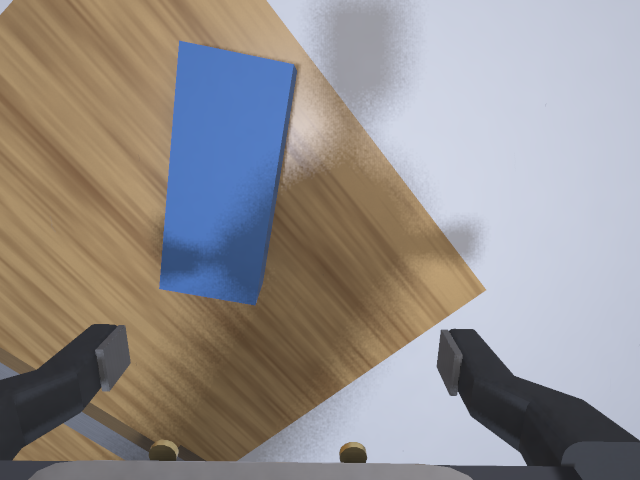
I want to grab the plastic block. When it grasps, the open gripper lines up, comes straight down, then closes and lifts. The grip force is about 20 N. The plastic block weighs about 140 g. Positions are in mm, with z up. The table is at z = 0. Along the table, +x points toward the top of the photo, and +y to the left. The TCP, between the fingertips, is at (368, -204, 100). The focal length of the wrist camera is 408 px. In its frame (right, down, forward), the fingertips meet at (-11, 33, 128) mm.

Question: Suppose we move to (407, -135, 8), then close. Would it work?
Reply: No.

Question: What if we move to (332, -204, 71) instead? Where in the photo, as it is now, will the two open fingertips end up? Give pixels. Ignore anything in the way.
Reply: (173, 383) and (410, 386)

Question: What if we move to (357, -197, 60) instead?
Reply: (158, 315) and (391, 318)

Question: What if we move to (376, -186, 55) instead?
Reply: (131, 268) and (365, 271)

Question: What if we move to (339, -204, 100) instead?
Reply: (141, 421) and (430, 424)

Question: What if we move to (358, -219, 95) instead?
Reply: (183, 361) and (474, 365)

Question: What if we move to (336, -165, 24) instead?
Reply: (126, 319) and (315, 322)

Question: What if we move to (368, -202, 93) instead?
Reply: (133, 332) and (427, 336)
